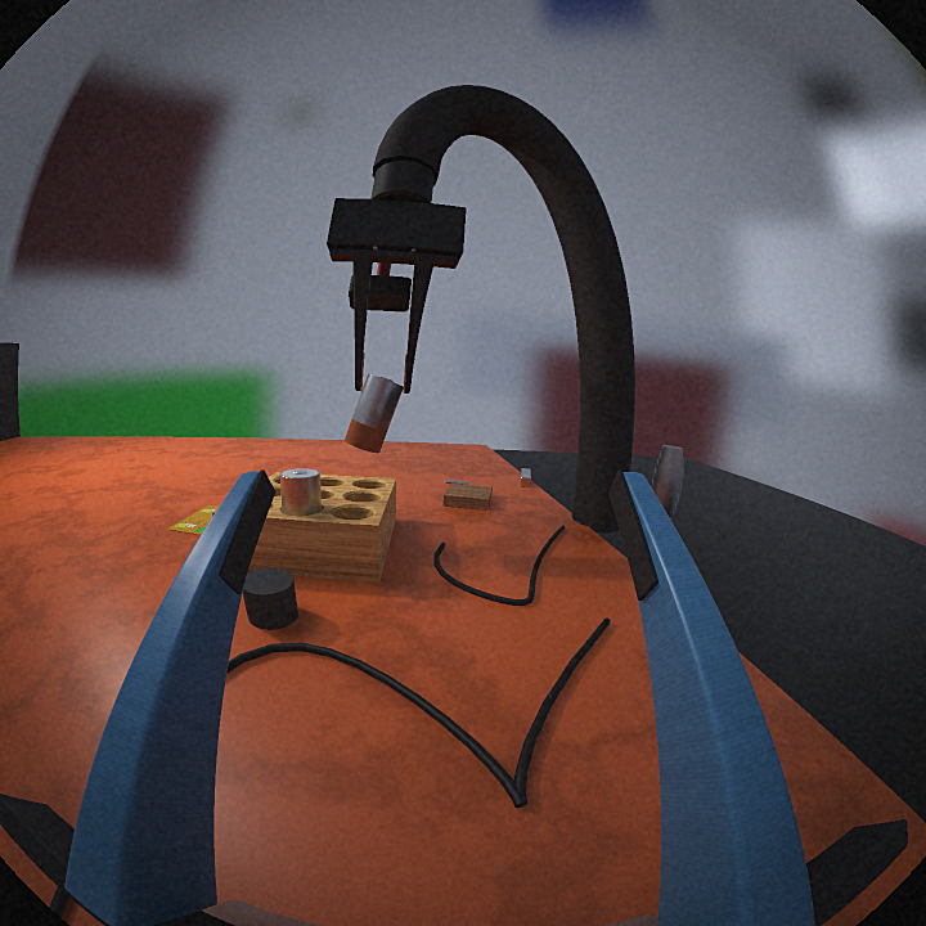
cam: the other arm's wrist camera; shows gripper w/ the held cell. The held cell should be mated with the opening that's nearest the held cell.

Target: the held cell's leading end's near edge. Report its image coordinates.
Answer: (361, 449)

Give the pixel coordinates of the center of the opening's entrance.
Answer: (362, 495)

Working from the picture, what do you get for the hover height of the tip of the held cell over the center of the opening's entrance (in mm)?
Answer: 46.0

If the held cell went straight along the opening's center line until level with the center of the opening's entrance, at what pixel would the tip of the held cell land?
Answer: (362, 497)

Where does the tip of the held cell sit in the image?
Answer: (362, 446)

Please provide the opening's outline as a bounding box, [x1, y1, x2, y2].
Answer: [344, 490, 380, 501]

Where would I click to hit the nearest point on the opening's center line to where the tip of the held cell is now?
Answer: (362, 445)

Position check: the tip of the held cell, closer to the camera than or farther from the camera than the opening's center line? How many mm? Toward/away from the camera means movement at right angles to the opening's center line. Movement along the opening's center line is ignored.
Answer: Hard to tell from this view: somewhere between 16.0 mm closer and 1.0 mm farther. I'd look again from closer, or from another side.

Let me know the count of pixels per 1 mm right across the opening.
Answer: 1.1

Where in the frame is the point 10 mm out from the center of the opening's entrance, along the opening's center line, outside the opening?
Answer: (362, 485)

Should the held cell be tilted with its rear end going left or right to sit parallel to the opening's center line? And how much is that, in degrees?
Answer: 18° left

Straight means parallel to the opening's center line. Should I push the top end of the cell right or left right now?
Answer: Left

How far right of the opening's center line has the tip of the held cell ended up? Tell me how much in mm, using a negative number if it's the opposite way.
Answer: -0.6

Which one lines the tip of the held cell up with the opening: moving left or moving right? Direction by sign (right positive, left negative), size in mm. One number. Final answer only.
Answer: 0.6

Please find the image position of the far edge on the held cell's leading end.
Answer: (362, 443)

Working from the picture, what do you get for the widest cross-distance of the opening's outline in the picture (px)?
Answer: 36

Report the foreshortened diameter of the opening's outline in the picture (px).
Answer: 11
